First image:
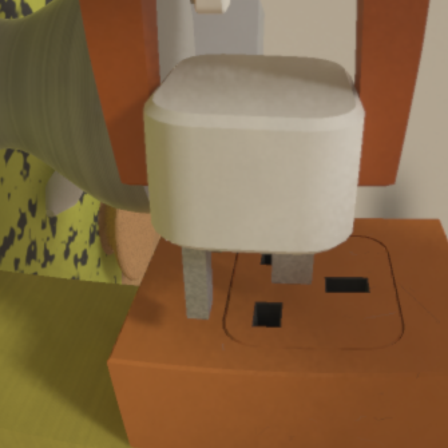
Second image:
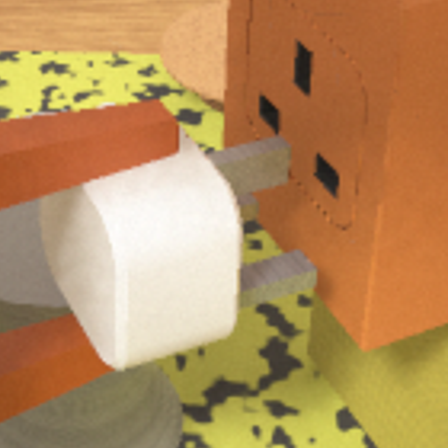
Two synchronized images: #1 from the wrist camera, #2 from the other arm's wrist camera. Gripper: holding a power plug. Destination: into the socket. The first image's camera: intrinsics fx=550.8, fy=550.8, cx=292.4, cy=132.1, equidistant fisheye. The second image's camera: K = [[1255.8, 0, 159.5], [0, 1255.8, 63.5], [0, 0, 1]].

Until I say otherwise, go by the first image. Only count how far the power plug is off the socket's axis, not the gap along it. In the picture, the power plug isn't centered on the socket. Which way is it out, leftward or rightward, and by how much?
Leftward, 12.5 mm
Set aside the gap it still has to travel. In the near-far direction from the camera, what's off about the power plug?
It's too near the camera.
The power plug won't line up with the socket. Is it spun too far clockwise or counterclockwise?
It's spun 2° too far counterclockwise.
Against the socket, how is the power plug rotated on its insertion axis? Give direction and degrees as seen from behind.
Anticlockwise 2°
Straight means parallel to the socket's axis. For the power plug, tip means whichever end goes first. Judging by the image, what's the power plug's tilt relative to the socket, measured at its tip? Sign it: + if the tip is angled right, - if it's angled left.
-2°
